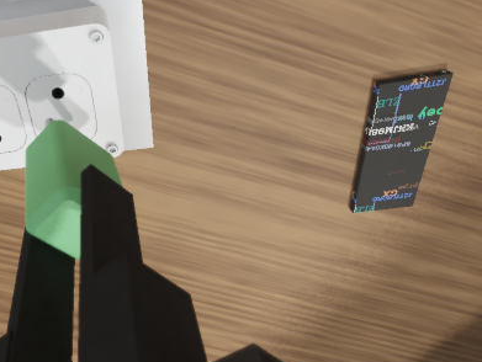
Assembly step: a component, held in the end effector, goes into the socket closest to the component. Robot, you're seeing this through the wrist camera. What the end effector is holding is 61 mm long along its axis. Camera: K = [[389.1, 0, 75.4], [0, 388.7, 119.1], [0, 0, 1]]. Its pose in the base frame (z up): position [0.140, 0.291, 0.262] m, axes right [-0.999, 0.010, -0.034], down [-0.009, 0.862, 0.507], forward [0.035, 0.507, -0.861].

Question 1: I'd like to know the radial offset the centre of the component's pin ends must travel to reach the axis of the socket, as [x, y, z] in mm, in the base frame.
[2.4, -5.6, 0.0]

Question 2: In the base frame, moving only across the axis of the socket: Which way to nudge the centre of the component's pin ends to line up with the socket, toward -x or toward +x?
+x

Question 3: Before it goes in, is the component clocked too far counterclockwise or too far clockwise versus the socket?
counterclockwise

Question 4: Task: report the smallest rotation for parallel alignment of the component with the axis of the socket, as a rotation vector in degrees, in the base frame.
[-1, 8, 0]

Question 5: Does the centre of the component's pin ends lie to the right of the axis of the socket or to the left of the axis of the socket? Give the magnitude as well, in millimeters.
right, 3 mm

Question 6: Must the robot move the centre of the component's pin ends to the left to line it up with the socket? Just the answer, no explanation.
yes

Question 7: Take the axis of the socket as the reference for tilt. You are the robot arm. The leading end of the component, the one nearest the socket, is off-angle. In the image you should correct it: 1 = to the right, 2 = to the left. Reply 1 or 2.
1

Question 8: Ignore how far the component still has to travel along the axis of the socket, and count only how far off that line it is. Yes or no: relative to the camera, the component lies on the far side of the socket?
Yes

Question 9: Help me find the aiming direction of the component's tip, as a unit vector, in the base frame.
[0.15, 0.02, -0.99]

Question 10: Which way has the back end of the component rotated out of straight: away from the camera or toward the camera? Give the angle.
Toward the camera, 2.2°

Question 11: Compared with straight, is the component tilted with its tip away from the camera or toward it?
It's tilted with its tip away from the camera.

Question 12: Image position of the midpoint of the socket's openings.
[61, 111]

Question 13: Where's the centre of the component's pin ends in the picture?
[66, 133]

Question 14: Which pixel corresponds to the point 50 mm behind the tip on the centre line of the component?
[80, 211]

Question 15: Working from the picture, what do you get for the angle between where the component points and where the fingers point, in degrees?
7.9°

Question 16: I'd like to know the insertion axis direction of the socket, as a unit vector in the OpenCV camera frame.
[0.03, -0.51, 0.86]

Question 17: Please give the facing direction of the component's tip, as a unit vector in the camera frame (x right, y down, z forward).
[-0.11, -0.49, 0.87]

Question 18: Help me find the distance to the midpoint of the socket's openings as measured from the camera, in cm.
17.7 cm

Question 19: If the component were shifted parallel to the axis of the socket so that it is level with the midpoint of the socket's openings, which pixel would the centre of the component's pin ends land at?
[67, 122]

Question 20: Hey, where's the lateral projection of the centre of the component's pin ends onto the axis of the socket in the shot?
[60, 122]

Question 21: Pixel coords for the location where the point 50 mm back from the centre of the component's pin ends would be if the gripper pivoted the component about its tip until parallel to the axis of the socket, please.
[57, 214]

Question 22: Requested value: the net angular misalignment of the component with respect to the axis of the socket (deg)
8.4°
